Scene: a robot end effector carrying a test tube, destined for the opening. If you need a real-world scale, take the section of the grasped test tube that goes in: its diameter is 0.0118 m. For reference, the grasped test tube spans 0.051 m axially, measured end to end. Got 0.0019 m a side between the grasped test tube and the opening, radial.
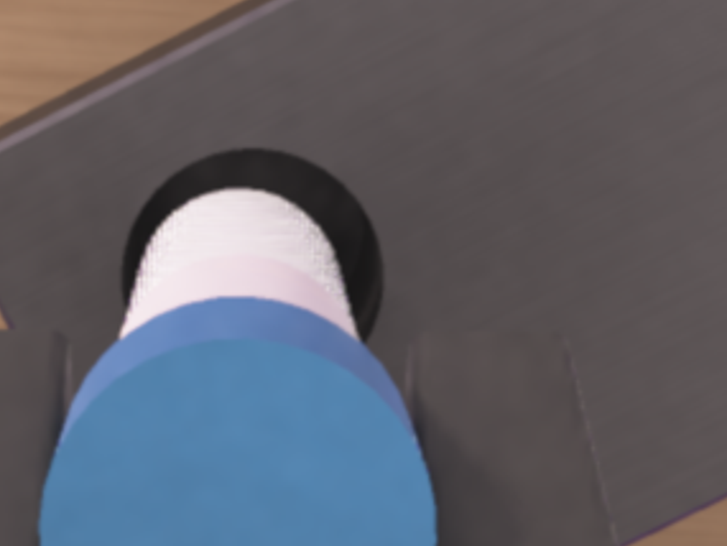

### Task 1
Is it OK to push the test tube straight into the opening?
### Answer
Yes. It's lined up and straight, so slide it straight in.
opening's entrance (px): (252, 279)
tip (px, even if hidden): (239, 287)
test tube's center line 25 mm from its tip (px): (238, 376)
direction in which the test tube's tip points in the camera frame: [-0.01, -0.20, 0.98]

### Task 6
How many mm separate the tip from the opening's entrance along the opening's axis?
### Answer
Can't tell exactly when looking along the axis: roughly 0 to 13 mm. A side view would settle it.
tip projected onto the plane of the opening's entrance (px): (239, 282)
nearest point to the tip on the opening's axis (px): (252, 283)
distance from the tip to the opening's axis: 0.8 mm
